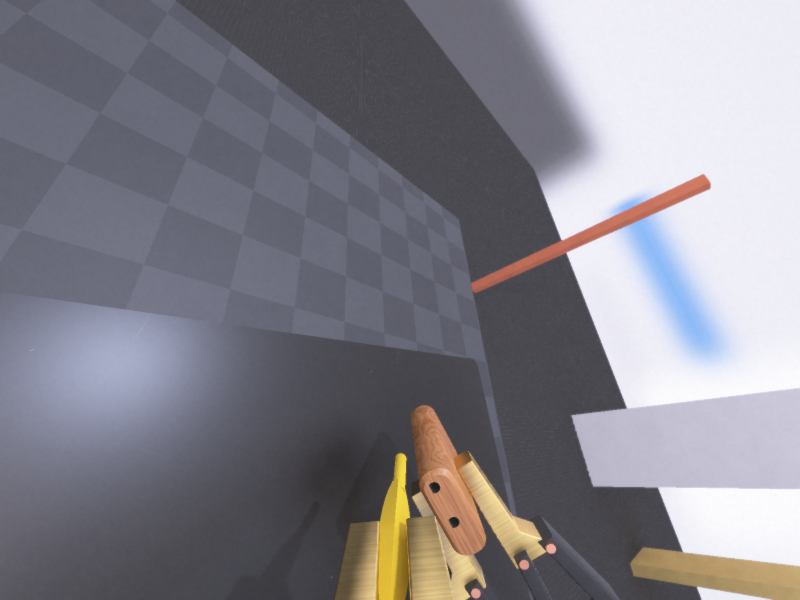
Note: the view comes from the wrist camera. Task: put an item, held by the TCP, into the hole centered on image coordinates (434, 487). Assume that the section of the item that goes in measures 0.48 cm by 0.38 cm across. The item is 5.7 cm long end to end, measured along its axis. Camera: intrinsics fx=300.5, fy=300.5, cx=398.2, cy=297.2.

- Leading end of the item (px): [400, 458]
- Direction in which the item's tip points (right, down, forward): [0.05, -0.14, 0.99]
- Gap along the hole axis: 0 mm
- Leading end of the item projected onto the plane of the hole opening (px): [400, 457]
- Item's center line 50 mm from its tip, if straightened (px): [406, 577]

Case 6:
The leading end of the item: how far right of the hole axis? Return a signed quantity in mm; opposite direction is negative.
-13

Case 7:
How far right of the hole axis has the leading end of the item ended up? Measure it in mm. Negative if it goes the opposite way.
-13

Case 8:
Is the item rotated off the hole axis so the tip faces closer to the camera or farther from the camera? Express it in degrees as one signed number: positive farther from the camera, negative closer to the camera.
-1

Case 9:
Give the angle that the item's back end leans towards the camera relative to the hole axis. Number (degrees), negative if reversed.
-1

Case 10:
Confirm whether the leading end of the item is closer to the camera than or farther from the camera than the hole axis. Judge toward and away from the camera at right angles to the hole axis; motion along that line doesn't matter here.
Closer

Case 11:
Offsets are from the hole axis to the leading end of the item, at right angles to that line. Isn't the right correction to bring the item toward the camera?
No
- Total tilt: 5°
